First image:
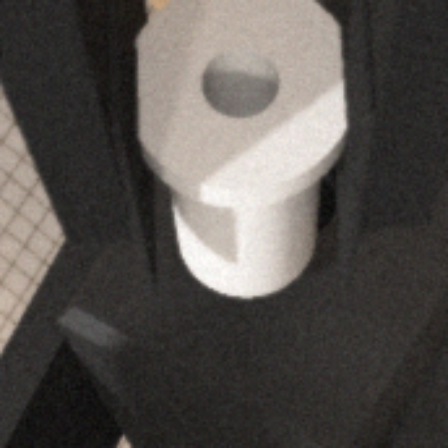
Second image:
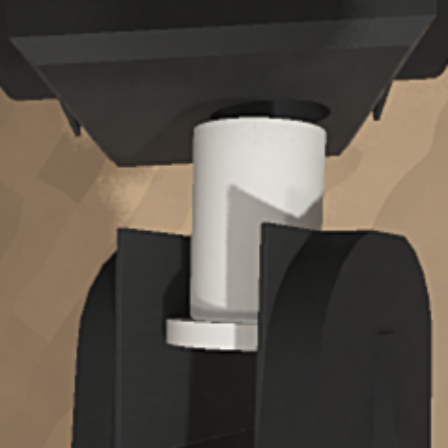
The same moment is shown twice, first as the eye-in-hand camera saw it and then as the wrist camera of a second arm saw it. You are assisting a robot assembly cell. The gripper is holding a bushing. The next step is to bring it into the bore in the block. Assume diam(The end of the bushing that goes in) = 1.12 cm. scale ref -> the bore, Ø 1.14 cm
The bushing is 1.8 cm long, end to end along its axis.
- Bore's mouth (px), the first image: (278, 183)
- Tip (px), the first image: (247, 232)
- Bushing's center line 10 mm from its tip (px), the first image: (243, 157)
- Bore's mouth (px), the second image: (269, 116)
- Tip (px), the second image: (259, 132)
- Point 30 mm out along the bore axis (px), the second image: (284, 435)
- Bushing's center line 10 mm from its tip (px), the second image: (256, 251)
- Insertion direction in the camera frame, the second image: [-0.05, -1.00, -0.06]
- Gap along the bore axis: 2.9 mm
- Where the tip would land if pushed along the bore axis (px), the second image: (257, 98)
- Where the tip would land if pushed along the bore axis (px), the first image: (250, 251)

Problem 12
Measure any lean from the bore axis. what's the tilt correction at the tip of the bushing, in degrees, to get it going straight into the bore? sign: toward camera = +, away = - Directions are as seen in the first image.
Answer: +2°

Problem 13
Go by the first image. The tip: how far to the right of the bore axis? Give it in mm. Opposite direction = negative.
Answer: -3.1

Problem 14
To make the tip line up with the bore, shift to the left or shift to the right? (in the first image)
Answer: Right

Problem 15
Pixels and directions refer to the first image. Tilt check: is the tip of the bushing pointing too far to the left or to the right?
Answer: left

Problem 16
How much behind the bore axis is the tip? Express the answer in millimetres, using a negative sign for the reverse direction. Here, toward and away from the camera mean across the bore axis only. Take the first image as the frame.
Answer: -5.6

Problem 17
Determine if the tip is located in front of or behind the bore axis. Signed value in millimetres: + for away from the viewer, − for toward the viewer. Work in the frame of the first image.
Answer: -5.6

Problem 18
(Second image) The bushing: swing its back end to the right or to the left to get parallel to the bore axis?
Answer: Right

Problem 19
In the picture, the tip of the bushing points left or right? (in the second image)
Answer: right

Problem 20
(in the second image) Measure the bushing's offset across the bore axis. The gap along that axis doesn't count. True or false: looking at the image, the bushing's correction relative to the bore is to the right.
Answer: True
